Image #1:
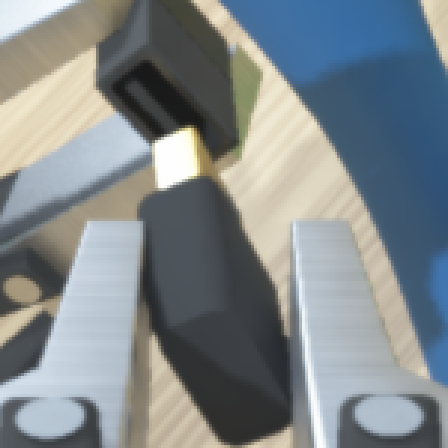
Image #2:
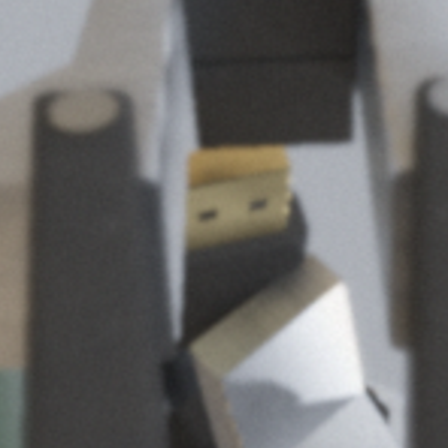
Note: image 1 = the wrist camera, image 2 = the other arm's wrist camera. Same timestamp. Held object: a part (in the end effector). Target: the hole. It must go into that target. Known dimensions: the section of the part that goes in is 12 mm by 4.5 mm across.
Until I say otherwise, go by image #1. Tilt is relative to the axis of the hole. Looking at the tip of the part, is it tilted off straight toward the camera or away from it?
Toward
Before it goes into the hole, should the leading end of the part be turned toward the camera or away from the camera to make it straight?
away
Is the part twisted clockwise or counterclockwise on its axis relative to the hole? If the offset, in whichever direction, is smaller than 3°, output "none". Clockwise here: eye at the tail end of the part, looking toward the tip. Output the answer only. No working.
clockwise
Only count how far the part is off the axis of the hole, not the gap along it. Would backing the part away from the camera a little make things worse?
Yes
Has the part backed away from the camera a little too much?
Yes
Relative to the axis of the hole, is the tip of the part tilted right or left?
left
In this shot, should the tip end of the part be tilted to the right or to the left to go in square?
It should be tilted to the right.
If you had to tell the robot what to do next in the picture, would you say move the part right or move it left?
I'd say move it left.
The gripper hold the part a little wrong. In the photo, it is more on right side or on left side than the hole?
Right side
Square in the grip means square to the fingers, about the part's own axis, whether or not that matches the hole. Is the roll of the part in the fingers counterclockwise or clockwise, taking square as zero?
counterclockwise
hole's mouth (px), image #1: (167,114)
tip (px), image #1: (198,180)
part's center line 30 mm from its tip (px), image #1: (226,375)
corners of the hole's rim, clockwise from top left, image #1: (108,86), (147,56), (225,142), (187,170)
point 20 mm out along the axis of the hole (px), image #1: (171,216)
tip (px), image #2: (229,160)
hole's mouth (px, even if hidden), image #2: (274,115)
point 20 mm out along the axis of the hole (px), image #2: (278,227)
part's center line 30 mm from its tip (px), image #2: (222,309)
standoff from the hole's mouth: 7 mm
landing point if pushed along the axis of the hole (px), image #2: (225,118)
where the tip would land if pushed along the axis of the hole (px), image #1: (196,146)
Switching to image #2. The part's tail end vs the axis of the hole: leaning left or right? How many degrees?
left, 4°
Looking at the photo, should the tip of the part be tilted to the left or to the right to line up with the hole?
To the left.
